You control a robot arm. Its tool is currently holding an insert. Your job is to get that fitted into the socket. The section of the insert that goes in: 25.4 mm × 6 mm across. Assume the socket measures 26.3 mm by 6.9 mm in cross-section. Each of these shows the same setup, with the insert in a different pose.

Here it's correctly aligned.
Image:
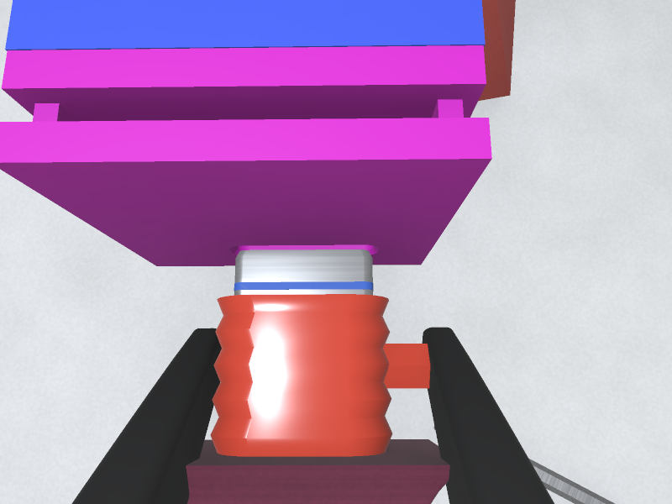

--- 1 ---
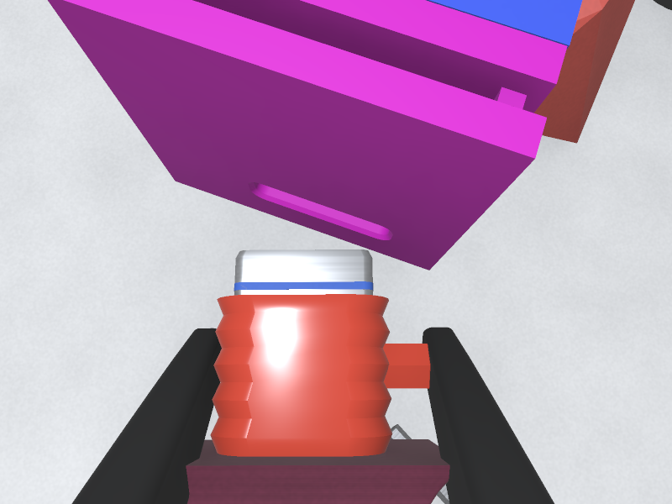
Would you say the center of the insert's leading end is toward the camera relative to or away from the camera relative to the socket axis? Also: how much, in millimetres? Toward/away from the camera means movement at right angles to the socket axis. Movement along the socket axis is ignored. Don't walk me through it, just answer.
5 mm away

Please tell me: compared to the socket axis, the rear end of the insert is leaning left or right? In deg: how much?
20° right
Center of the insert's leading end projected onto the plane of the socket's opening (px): (317, 218)
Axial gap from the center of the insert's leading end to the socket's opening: 7 mm

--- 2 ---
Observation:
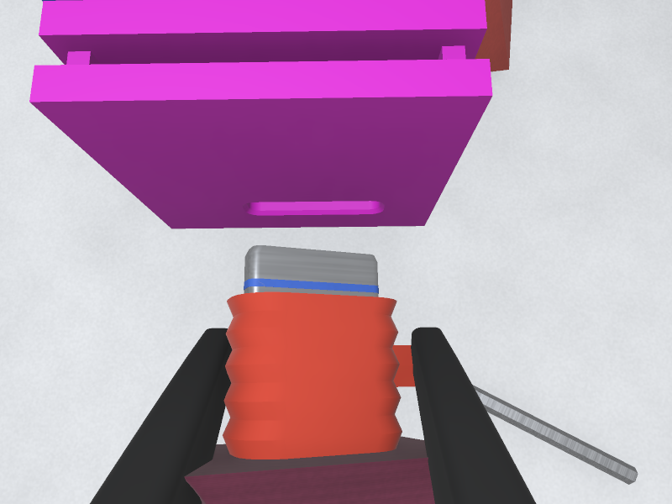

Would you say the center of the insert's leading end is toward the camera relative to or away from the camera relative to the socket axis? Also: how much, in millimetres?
3 mm toward

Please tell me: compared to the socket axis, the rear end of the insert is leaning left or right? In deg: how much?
0°
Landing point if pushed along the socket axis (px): (313, 203)
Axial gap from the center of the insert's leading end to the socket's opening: 10 mm

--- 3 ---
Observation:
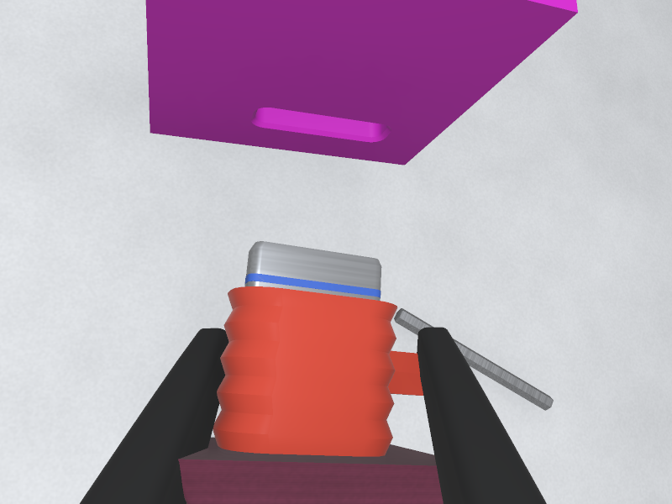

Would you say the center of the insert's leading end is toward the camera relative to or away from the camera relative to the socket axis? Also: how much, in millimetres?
2 mm away

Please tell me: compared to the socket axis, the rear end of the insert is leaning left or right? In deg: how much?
4° left
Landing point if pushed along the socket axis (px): (317, 130)
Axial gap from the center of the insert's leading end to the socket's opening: 25 mm

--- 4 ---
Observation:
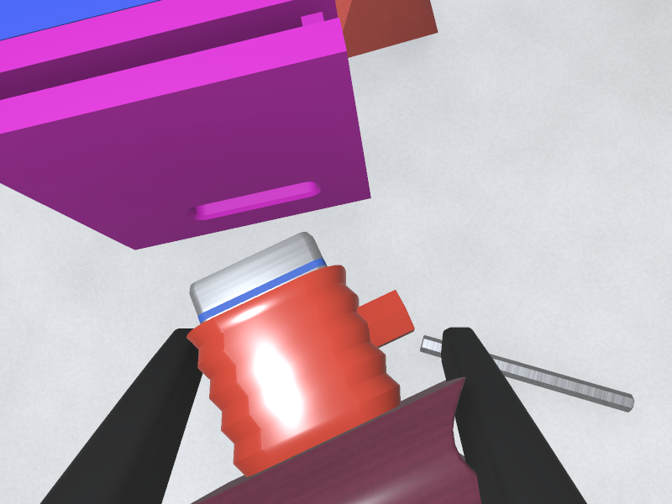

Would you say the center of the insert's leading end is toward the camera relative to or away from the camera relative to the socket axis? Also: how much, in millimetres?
5 mm toward

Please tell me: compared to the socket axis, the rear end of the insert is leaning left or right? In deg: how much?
13° right
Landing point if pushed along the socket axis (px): (240, 194)
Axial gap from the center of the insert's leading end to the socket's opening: 14 mm

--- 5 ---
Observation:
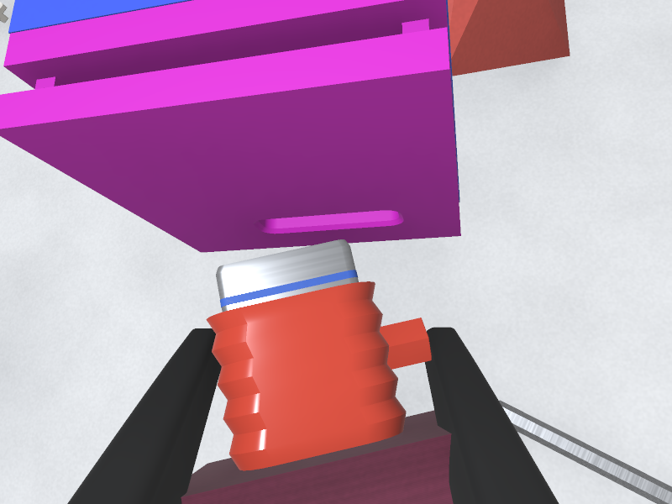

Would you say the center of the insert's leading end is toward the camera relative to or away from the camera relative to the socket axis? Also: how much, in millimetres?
4 mm away

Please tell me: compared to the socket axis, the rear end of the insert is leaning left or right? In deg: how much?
13° right
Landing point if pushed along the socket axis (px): (283, 227)
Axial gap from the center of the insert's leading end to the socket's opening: 5 mm

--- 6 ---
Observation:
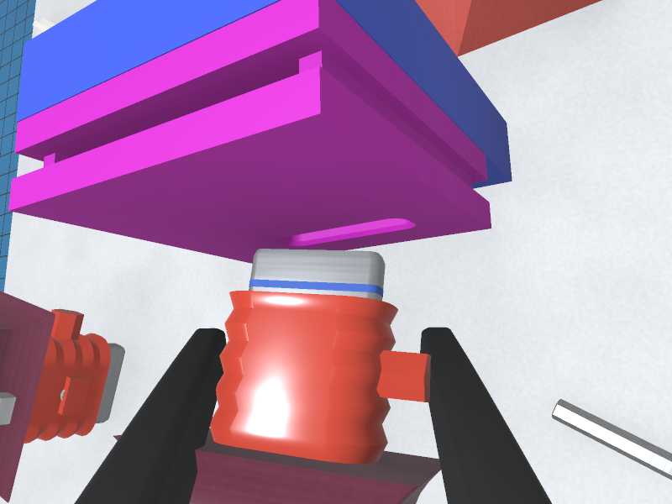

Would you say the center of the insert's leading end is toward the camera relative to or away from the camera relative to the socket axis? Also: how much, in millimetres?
3 mm away

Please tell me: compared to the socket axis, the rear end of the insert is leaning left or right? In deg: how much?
7° left
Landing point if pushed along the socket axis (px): (318, 237)
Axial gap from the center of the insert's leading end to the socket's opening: 3 mm

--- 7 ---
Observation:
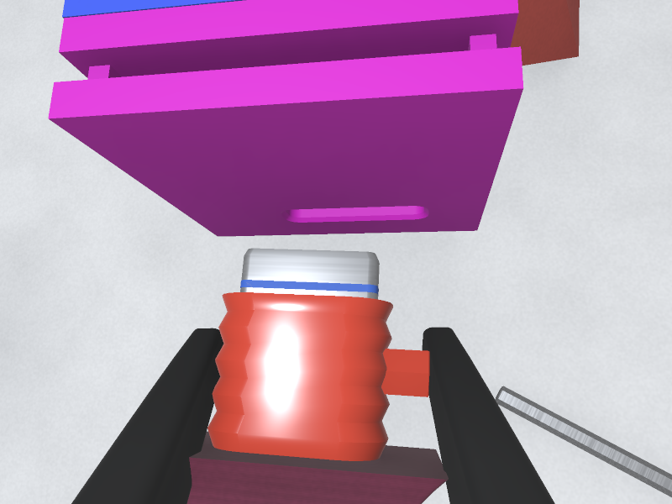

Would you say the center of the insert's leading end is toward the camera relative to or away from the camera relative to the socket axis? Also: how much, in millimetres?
1 mm away

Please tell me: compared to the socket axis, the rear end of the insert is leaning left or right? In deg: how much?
2° left
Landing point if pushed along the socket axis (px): (313, 215)
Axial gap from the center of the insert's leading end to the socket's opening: 7 mm
